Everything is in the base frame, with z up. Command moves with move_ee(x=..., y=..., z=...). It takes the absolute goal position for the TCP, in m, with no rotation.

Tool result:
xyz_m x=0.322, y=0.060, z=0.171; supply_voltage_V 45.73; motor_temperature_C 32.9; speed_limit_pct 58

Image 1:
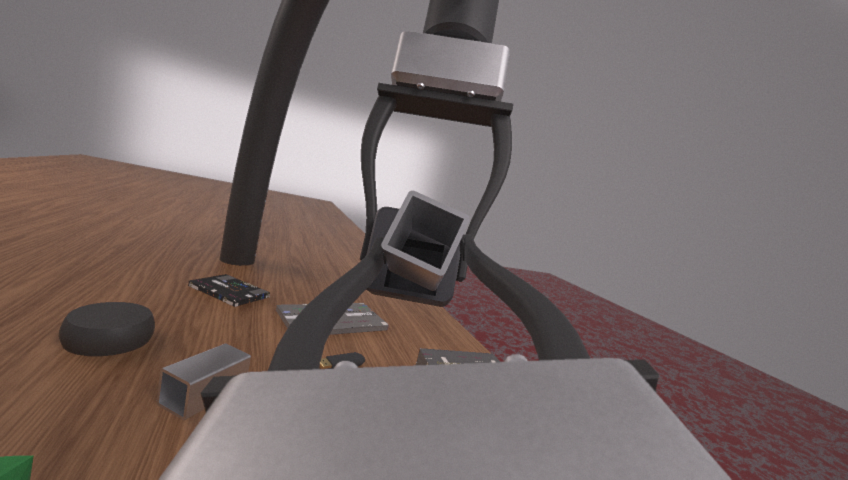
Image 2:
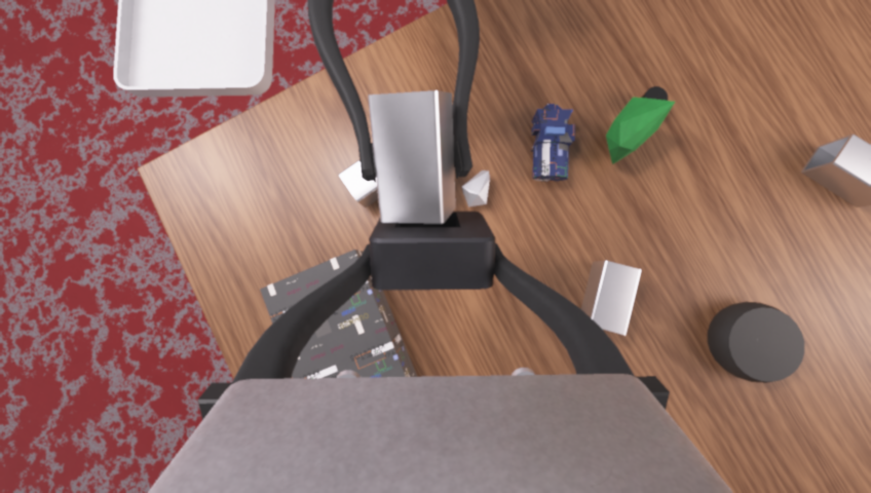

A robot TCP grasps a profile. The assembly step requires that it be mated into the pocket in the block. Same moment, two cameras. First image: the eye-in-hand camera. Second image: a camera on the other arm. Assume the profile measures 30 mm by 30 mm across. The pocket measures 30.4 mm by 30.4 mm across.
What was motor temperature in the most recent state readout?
32.9 C
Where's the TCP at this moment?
x=0.322, y=0.060, z=0.171
